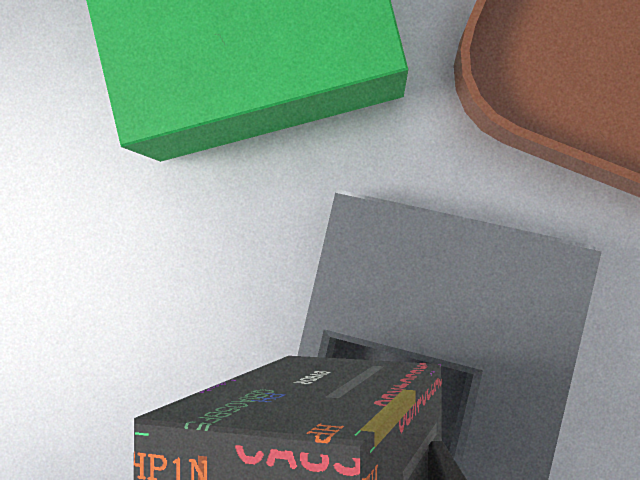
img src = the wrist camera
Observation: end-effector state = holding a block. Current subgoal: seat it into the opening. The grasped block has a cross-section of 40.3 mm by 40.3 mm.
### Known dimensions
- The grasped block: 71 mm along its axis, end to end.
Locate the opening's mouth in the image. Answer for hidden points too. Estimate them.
(383,428)
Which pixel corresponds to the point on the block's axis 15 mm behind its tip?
(345,455)
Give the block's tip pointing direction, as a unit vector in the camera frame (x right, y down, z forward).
[0.34, 0.02, 0.94]
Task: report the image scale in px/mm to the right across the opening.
3.6
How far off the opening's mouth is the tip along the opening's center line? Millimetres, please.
Can't tell exactly from nearly end-on: probably 14 to 35 mm. A look from the side would help.
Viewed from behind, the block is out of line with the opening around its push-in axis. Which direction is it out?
Counterclockwise
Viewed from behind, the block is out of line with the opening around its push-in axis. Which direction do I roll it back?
Clockwise
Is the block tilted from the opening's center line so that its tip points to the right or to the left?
right
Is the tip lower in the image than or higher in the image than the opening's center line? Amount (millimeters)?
higher, 1.7 mm
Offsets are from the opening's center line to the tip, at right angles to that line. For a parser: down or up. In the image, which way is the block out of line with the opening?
up
